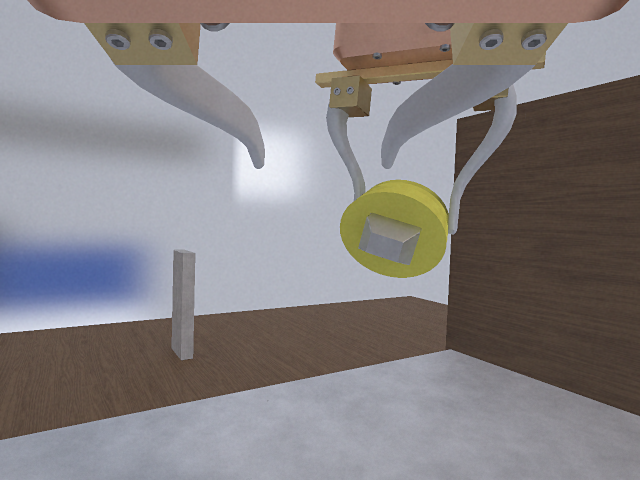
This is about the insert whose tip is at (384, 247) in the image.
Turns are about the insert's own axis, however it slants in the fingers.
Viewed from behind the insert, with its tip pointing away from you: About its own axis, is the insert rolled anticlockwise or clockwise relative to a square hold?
Anticlockwise
